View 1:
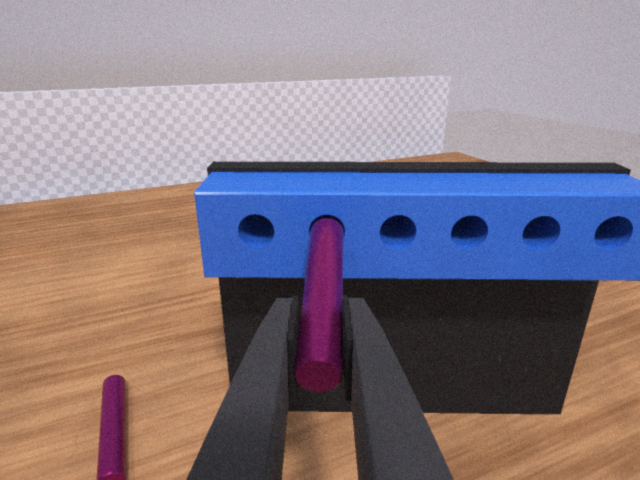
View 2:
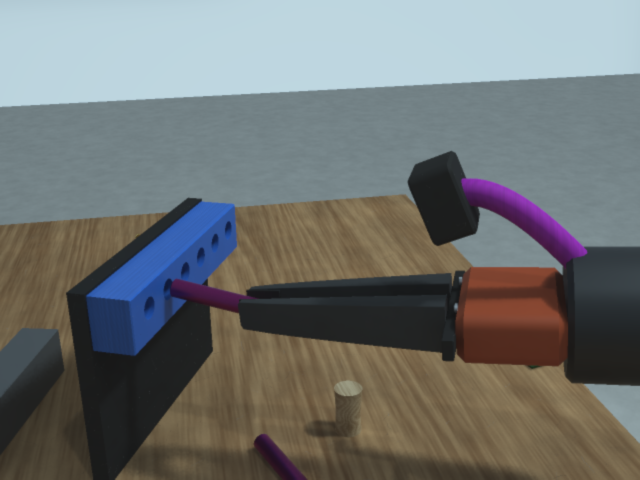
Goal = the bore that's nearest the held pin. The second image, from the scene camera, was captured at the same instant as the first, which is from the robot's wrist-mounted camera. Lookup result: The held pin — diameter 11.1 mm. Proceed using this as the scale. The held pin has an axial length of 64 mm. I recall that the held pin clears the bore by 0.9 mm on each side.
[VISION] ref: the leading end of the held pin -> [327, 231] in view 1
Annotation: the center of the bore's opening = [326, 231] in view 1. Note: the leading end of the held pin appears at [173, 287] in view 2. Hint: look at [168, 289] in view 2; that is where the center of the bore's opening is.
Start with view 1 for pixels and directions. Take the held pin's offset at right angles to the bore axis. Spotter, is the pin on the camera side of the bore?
Yes

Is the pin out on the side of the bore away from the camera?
No

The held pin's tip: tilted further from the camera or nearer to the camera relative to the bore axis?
Nearer

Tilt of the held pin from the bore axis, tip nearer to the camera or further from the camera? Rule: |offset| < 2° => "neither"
Nearer

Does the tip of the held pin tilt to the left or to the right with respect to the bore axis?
Right

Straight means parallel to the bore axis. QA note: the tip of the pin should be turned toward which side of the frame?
Left

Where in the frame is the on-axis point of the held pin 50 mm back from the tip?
[320, 333]

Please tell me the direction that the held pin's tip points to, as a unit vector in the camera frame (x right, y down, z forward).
[0.05, -0.53, 0.85]

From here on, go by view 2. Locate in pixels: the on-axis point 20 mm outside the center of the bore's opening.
[199, 292]

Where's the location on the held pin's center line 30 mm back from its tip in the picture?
[221, 299]

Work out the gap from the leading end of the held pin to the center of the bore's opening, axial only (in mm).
4 mm

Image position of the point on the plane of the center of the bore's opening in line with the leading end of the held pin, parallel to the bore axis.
[168, 286]

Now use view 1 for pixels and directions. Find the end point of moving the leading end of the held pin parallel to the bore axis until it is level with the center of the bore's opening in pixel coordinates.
[327, 227]
